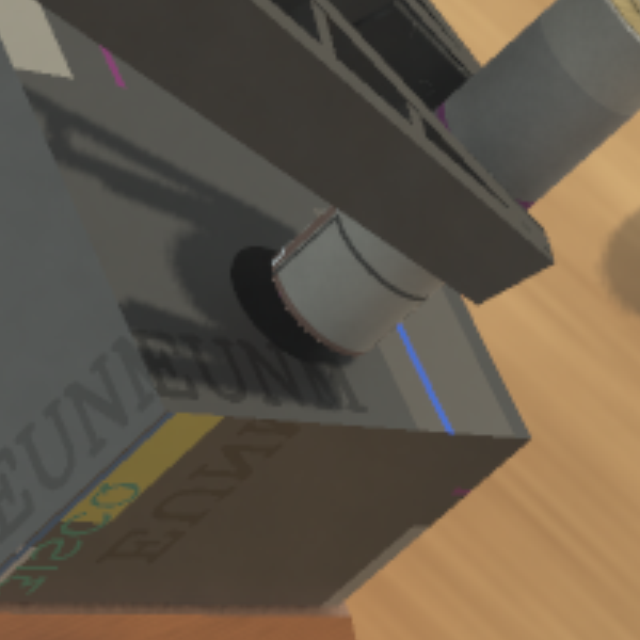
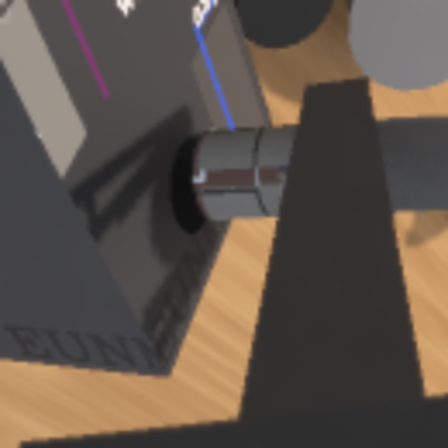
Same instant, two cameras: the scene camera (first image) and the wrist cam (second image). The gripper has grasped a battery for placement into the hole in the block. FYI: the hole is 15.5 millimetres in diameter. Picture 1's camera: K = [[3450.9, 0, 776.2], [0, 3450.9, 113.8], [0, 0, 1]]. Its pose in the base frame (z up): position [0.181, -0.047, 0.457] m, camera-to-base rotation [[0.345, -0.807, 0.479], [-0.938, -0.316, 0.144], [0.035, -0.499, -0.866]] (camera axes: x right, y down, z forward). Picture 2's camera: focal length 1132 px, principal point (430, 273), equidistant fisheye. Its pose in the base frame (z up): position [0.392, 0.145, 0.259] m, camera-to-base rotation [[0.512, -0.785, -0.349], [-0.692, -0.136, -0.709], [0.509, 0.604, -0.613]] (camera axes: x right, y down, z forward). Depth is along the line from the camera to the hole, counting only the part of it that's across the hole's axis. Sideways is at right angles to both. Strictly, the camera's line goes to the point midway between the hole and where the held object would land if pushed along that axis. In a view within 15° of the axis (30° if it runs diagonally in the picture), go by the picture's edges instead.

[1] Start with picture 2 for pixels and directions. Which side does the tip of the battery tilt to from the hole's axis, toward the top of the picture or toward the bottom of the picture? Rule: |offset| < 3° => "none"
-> down

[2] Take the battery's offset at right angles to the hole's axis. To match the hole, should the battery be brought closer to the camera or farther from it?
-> Closer

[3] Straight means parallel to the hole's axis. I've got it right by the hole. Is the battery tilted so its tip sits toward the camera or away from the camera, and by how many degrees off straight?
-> Tip toward the camera, 2°

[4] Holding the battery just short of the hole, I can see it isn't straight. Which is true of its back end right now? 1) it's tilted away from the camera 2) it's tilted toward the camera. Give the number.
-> 1

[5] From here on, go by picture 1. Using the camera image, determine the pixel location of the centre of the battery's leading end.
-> (320, 305)

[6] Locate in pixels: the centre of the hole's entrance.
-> (288, 304)

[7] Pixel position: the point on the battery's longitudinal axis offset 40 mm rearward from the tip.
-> (579, 72)

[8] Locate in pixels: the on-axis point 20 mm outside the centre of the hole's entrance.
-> (408, 193)

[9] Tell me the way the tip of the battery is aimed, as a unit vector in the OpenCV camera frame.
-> [-0.71, 0.62, 0.32]

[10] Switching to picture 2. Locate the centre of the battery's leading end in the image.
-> (209, 175)

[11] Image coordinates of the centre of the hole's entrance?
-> (192, 184)

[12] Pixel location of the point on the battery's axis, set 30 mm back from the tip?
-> (392, 165)

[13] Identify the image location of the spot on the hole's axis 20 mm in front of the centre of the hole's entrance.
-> (312, 188)

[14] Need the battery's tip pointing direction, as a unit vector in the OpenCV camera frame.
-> [-0.98, 0.03, 0.21]

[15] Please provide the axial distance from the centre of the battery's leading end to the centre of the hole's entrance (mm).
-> 1.6 mm

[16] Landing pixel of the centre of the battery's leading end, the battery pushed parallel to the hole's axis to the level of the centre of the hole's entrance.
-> (200, 175)

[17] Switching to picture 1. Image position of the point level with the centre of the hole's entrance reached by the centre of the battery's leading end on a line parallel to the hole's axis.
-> (310, 313)

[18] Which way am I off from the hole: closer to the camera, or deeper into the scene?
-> Deeper into the scene.

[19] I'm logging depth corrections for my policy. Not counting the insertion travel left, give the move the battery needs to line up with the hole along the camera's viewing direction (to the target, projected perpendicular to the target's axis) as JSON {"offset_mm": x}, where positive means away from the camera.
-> {"offset_mm": -2.1}
